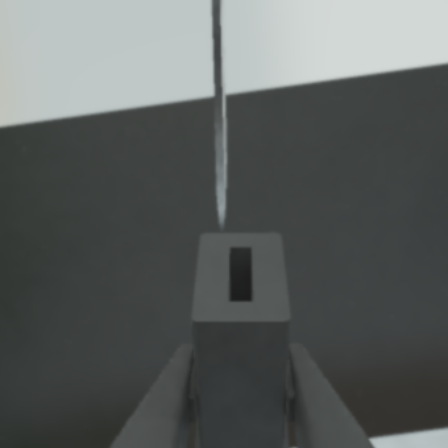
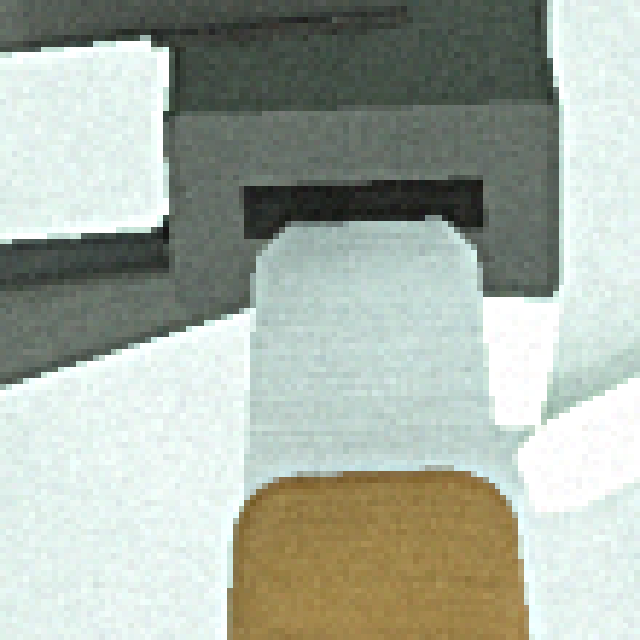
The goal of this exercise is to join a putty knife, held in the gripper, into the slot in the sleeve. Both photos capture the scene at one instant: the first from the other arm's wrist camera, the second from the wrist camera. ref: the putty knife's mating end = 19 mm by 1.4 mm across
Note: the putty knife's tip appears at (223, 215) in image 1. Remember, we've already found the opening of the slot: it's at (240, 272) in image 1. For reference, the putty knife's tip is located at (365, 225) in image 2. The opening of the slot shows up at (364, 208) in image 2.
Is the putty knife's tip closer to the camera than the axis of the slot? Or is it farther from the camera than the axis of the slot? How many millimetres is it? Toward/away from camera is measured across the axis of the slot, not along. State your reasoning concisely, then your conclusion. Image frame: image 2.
Image 2: tip at (365, 225), slot at (364, 208)
Image 1: tip at (223, 215), slot at (240, 272)
Let g be the gap along the axis, d the offset away from image 2's camera, and s the offset to the right in image 2
s ≈ 0.0 mm
In image 2 it looks 1.5 mm out along the axis: 0.37 g + 0.93 d = 1.5
In image 1 it looks 11.1 mm out along the axis: 0.87 g + 0.5 s = 11.1
Solving: g = 12.8 mm, d = -3.5 mm
Answer: Closer, 3.5 mm

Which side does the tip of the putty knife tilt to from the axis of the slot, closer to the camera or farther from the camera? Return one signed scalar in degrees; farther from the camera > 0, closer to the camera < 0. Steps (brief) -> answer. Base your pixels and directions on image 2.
Tip at (365, 225)
50 mm back along its center line: (373, 488)
If it were straight, that would be at (374, 488)
The difference has a component of 0.1 px closer to the camera
At about 12.28 px/mm, that's 0.1 / 12.28 = 0.0 mm
Its back end leans asin(0.0 / 50) = 0° that way
Answer: 0
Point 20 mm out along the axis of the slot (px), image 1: (240, 180)
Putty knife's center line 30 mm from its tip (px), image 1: (219, 50)
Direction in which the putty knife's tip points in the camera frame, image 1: [0.01, 0.79, 0.61]
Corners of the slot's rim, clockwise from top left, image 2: (241, 186), (486, 177), (487, 229), (244, 238)
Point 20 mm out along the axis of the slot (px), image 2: (367, 296)
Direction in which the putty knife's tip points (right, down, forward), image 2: [-0.01, -0.61, 0.79]
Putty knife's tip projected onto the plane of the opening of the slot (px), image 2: (363, 171)
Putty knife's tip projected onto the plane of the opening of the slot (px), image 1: (224, 272)
